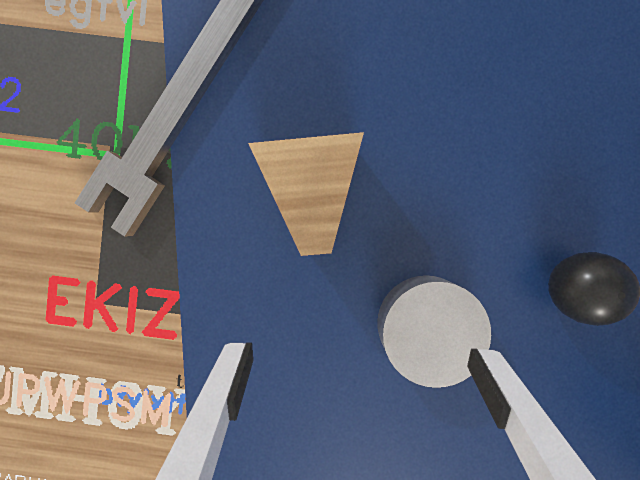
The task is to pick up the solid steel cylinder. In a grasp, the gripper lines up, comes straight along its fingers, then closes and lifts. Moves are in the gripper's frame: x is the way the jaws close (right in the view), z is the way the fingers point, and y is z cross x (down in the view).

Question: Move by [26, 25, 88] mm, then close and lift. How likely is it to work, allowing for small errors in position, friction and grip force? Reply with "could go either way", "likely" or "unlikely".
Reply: unlikely

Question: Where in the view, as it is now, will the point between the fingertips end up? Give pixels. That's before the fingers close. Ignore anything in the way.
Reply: [393, 279]

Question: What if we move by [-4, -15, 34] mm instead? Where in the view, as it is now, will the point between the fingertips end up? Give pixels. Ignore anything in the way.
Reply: [343, 253]

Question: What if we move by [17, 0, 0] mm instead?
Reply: [420, 355]
